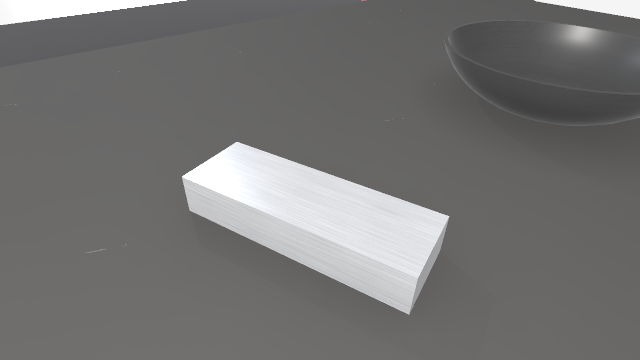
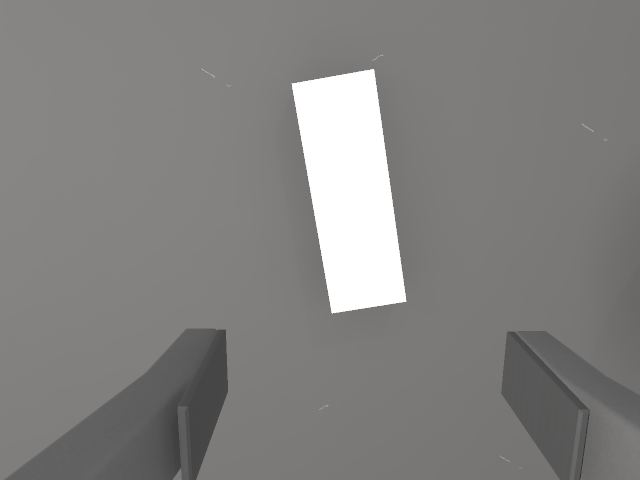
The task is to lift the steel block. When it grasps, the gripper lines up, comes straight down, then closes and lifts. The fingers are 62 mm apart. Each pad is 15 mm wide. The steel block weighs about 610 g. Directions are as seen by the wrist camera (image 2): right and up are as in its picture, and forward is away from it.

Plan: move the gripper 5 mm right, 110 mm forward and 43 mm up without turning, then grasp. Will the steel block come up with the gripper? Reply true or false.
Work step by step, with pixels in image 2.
Open fingertips: [284, 205] and [422, 206]
Their height above the table: 28 mm
Way in: clear.
Between the pads: nothing. They close 9 mm short of it.
Answer: false

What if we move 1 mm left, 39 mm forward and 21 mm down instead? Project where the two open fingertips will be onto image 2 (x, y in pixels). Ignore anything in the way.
[247, 397] and [452, 399]

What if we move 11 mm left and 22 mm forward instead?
[200, 340] and [431, 342]
